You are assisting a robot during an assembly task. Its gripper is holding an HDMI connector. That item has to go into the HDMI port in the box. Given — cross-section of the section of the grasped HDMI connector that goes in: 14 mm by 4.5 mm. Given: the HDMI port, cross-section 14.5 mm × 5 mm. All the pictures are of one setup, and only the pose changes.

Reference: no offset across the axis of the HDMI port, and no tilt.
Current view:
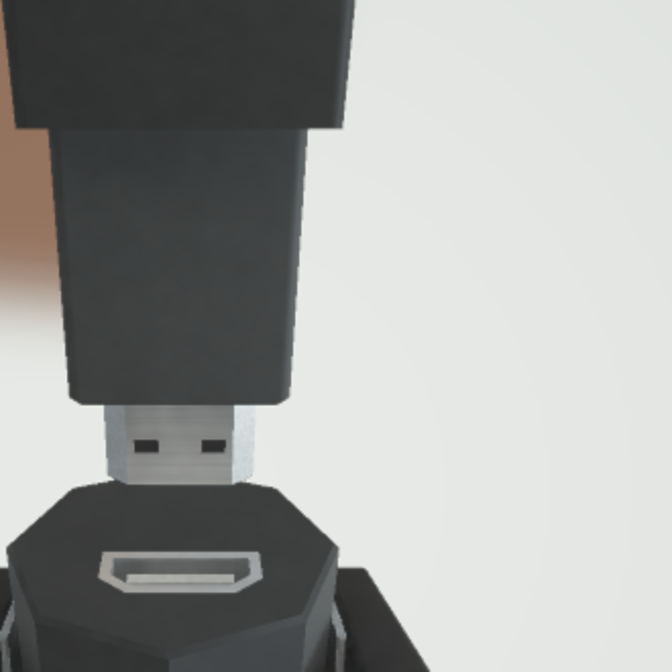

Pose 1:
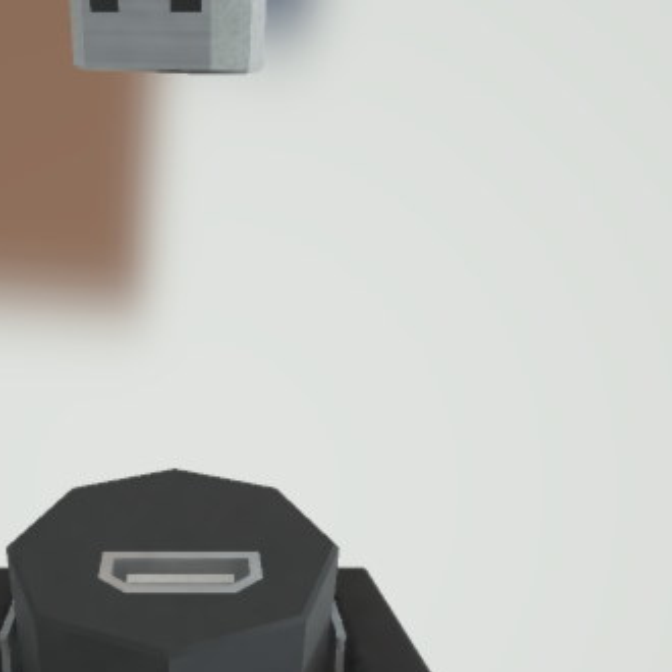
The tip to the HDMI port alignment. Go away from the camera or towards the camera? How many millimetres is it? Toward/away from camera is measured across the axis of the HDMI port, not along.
Away, 3.4 mm
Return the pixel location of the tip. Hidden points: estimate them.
(160, 70)
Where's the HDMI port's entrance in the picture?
(180, 572)
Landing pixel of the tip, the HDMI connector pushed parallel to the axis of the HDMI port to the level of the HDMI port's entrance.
(168, 591)

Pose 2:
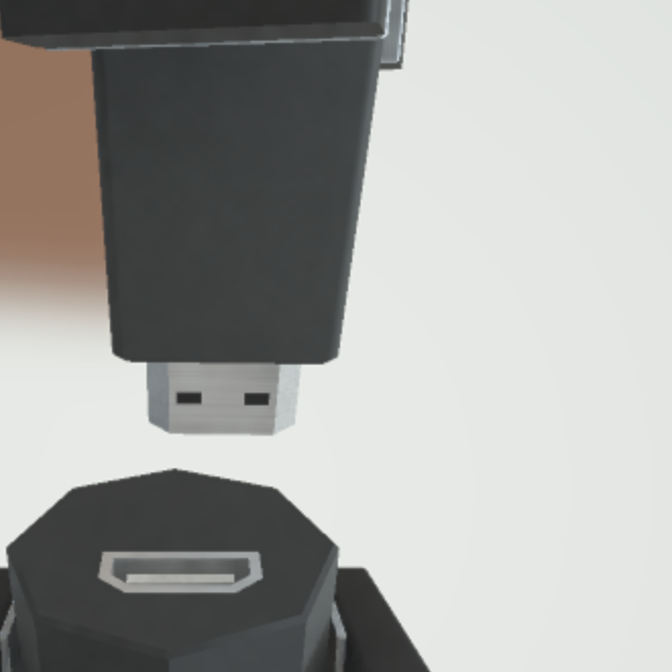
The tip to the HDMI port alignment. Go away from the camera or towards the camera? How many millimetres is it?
Towards, 2.2 mm
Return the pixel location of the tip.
(221, 422)
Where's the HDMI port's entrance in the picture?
(180, 572)
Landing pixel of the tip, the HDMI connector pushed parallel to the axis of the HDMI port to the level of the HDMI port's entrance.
(218, 560)

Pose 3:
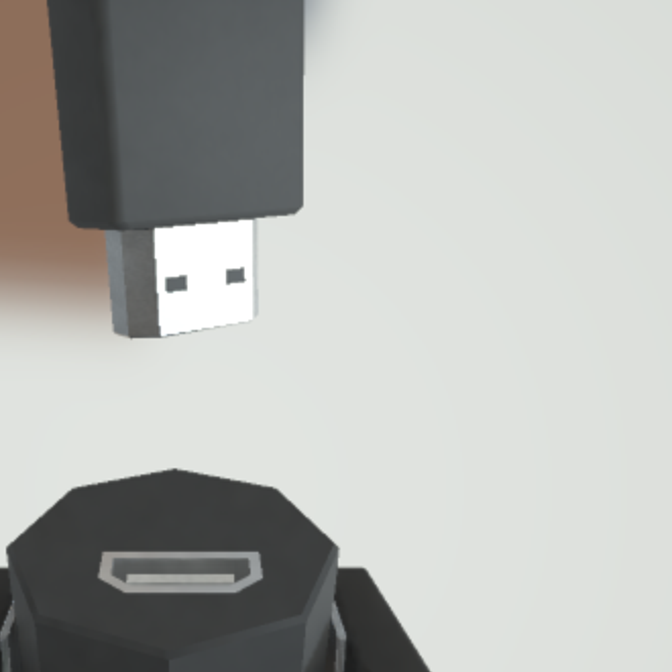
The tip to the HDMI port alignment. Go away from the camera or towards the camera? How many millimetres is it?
Towards, 1.4 mm
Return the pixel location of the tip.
(194, 326)
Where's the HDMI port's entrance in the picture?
(180, 572)
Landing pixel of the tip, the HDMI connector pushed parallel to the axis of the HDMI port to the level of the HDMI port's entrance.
(193, 564)
